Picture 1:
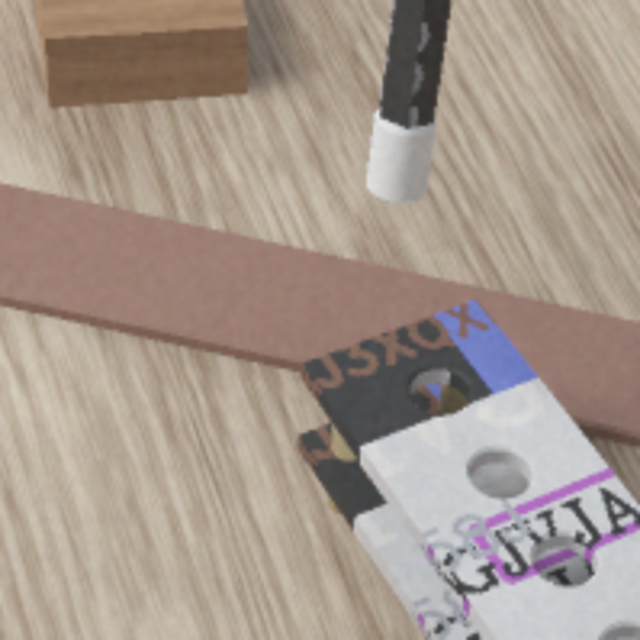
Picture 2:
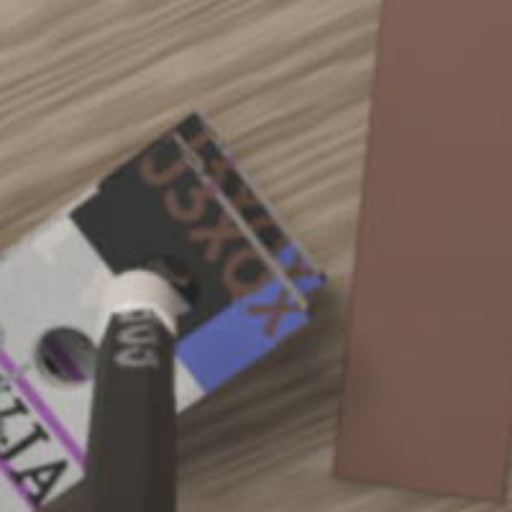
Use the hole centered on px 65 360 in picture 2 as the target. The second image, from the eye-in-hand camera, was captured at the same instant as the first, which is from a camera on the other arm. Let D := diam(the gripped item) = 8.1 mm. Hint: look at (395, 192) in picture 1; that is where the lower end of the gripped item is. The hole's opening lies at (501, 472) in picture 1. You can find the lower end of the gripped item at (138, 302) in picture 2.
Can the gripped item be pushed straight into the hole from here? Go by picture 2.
No. Tilt the gripped item's back end 11° left, pivoting on its leading end. Shift the gripped item 16.7 mm left and 19.6 mm toward the bottom of the picture. Then guide it straight in.
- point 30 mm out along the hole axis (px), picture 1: (525, 321)
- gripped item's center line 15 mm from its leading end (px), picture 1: (409, 92)
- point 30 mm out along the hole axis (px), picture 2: (1, 449)
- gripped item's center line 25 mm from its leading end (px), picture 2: (133, 391)
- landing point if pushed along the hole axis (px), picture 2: (192, 223)
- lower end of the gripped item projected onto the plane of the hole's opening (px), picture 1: (380, 361)
